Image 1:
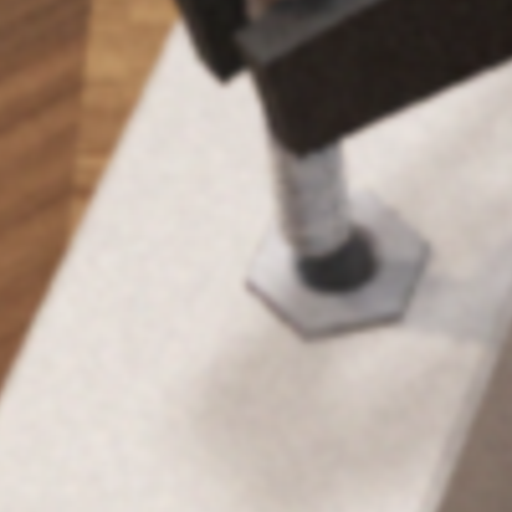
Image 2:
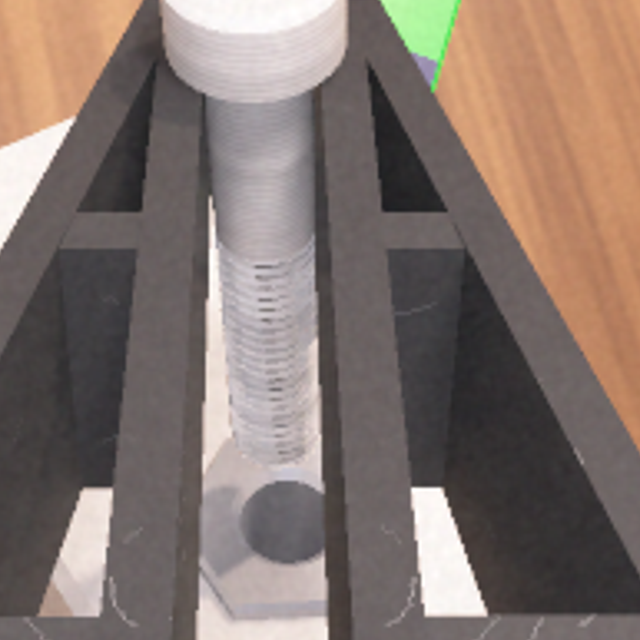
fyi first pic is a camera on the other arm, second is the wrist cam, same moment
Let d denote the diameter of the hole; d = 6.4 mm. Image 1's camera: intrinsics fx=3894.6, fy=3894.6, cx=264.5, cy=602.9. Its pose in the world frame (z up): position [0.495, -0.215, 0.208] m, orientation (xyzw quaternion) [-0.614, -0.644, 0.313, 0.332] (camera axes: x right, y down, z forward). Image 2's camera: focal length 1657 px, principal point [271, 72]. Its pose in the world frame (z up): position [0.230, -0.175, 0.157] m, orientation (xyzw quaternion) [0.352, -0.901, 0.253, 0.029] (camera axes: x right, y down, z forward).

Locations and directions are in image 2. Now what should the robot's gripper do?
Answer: Tilt the held bolt's rear end 2.0 deg right, pivoting on its leading end. Shift the held bolt 0.001 m right and 0.002 m closer to the camera. Then slide it straight in.

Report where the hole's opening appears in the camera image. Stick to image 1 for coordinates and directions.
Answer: [336, 258]

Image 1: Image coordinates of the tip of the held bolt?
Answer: [314, 227]

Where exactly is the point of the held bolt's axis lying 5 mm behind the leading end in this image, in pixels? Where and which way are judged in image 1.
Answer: [309, 189]

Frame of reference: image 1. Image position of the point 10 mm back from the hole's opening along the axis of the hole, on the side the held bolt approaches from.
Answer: [324, 182]

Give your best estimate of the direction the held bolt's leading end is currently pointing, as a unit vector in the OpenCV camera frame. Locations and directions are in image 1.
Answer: [0.08, 0.50, 0.86]

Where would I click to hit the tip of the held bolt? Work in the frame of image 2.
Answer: [276, 432]

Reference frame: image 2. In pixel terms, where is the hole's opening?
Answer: [287, 515]

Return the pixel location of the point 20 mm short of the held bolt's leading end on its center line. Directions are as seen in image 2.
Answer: [265, 228]

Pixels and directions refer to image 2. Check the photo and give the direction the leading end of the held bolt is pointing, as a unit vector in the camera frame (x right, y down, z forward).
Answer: [0.03, 0.73, 0.69]

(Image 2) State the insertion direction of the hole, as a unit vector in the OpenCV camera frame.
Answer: [0.00, 0.74, 0.68]

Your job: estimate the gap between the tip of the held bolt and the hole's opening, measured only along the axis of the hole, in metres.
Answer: 0.007

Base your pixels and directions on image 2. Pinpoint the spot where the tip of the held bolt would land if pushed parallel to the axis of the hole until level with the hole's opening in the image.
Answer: [276, 490]

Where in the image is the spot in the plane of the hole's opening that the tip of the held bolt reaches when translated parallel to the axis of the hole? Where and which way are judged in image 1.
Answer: [322, 277]

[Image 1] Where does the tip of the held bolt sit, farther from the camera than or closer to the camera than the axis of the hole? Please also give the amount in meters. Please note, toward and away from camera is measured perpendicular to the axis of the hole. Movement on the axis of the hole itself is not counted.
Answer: 0.002 m closer

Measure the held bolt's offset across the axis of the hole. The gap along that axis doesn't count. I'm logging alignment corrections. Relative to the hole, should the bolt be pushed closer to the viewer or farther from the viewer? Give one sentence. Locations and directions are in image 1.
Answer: It should be pushed farther from the viewer.

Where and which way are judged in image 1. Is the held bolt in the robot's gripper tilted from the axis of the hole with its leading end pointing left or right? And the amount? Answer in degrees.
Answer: 1.6 deg left
